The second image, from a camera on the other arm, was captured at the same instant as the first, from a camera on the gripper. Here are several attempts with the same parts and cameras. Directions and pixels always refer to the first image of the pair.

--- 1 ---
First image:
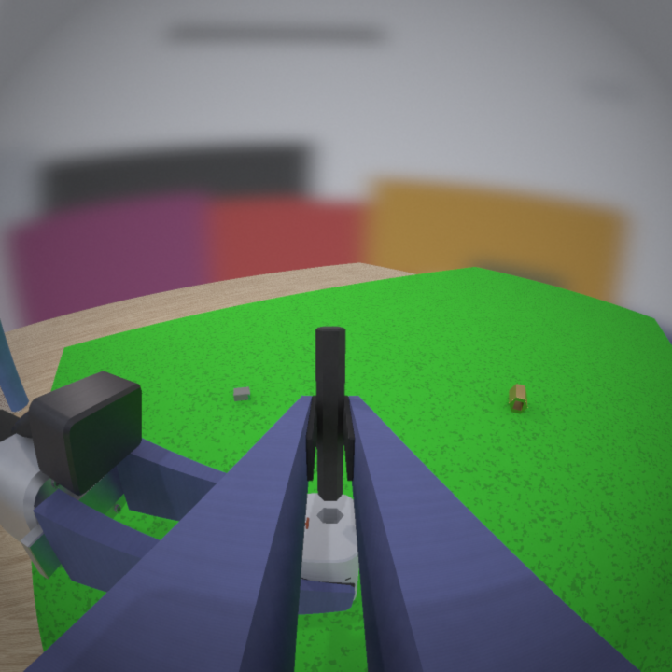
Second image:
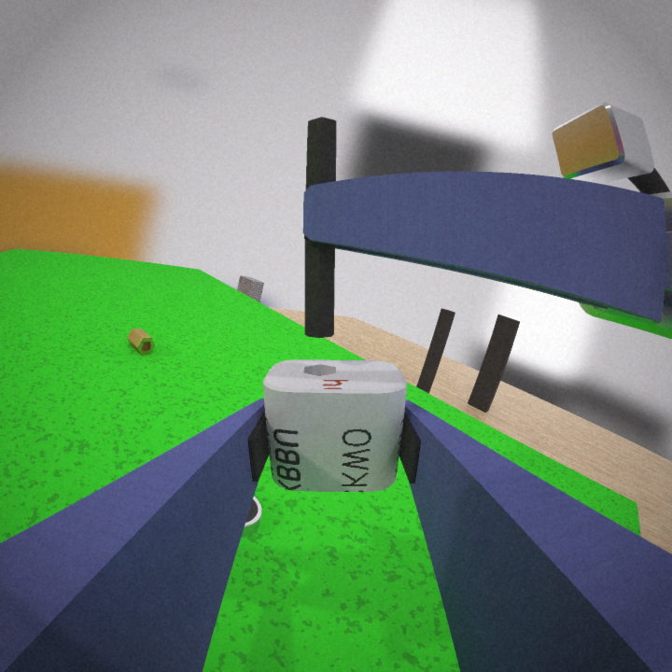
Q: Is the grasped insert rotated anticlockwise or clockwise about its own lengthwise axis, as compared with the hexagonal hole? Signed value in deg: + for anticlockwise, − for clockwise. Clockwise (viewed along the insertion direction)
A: 0.0

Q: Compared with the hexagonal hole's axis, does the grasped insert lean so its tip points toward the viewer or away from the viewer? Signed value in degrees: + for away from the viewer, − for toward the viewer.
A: 0.0
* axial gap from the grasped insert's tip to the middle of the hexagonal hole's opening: 9.9 mm

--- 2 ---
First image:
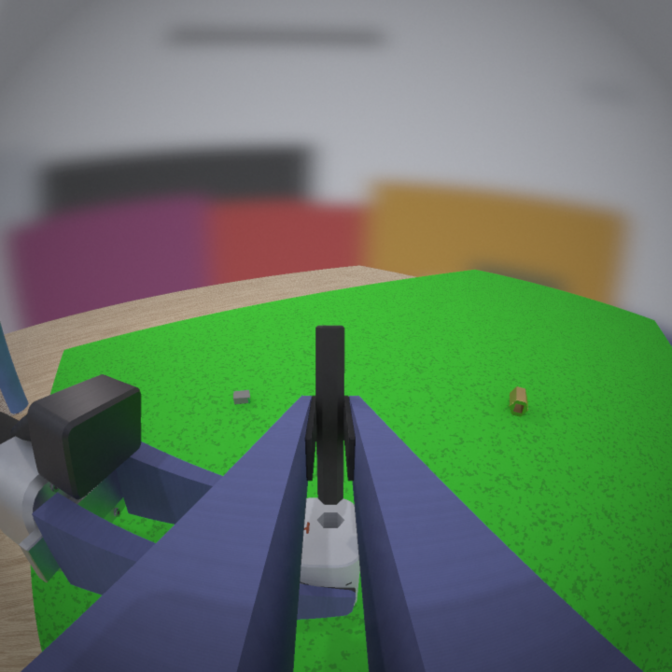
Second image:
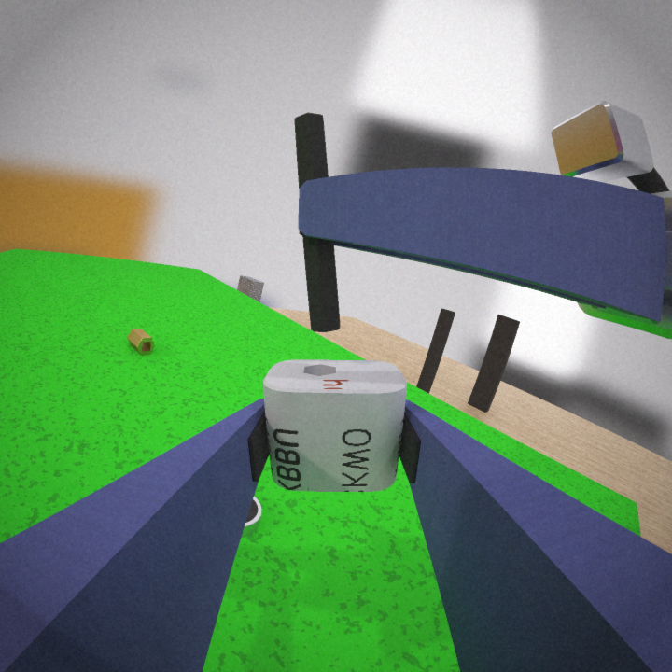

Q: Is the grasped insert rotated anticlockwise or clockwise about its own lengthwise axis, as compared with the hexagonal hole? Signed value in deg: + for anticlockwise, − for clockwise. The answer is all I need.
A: -1.4

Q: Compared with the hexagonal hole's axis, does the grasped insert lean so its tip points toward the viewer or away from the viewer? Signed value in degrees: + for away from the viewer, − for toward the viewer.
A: -5.2
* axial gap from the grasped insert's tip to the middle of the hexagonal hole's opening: 11.5 mm

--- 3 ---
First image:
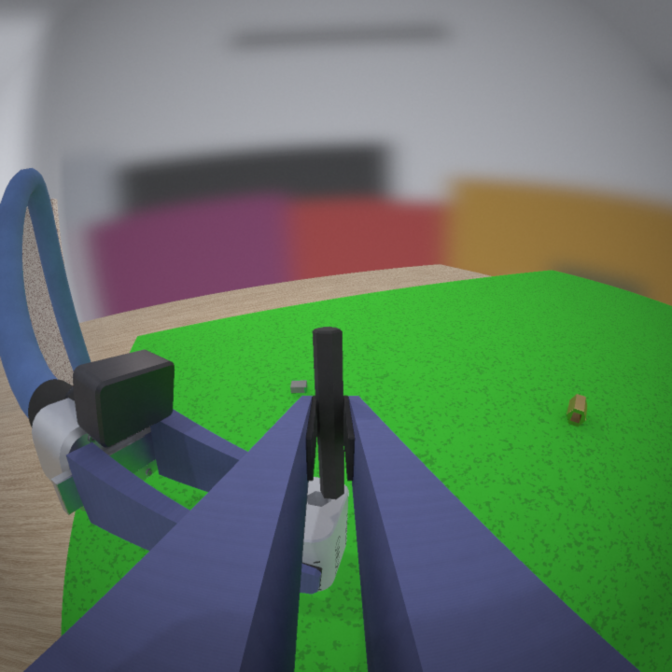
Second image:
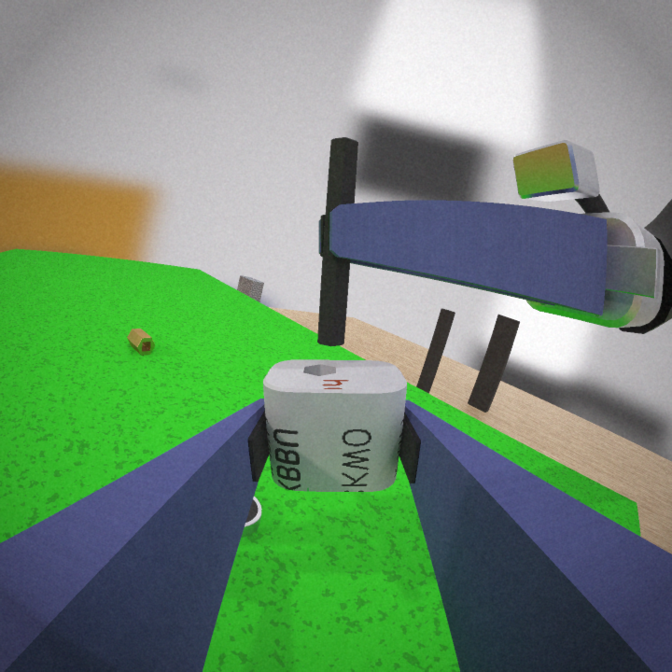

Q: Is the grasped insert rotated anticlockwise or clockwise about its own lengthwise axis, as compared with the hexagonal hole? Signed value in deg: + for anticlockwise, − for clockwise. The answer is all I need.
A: 2.9

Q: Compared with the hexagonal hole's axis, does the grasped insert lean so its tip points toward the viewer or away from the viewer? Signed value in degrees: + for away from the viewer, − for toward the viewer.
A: 2.8
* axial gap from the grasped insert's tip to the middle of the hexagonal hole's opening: 6.2 mm

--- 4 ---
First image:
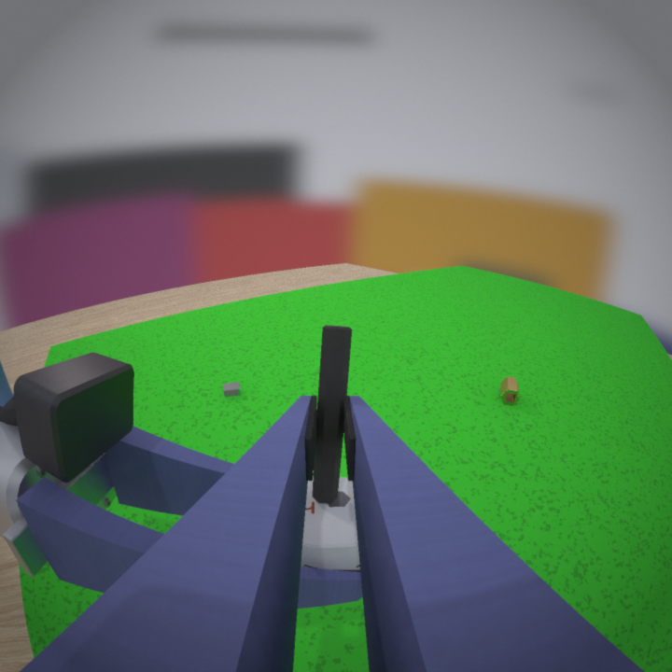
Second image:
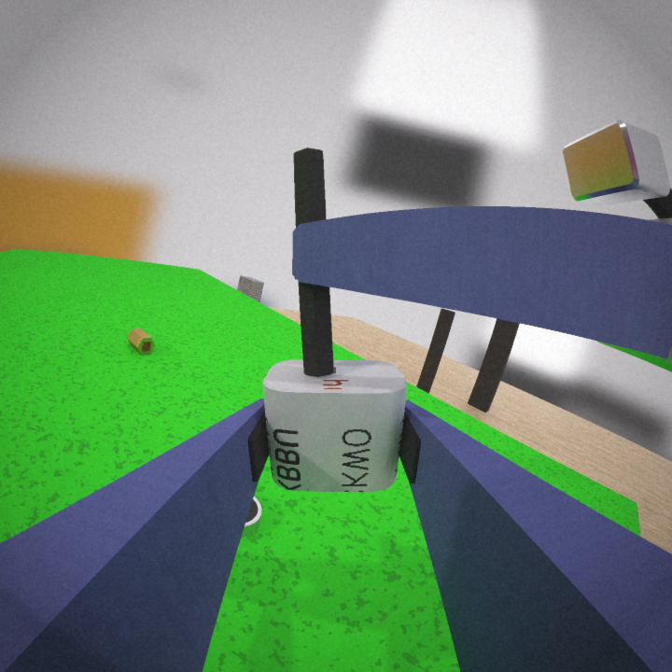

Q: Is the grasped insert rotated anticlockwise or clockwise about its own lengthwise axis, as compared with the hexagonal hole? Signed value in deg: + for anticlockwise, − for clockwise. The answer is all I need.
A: -0.3

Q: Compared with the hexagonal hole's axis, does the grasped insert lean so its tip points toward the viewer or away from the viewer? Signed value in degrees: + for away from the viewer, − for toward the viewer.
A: -3.7
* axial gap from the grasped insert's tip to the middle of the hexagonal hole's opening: 0.5 mm

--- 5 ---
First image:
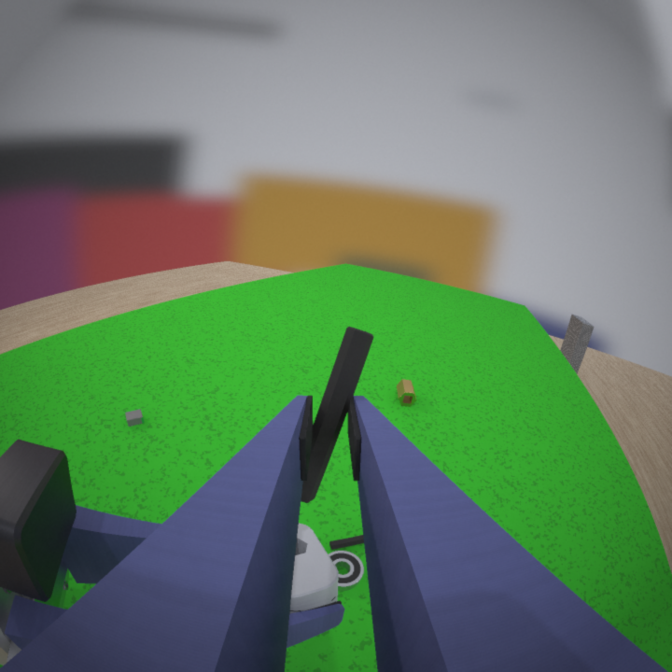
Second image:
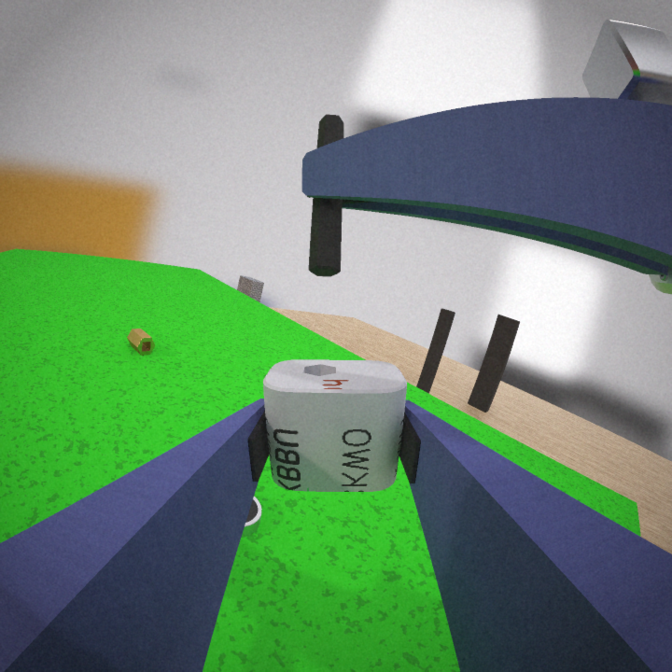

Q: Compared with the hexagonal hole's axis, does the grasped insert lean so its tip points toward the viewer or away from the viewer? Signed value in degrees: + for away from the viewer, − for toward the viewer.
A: -5.2
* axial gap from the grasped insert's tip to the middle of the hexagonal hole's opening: 26.5 mm
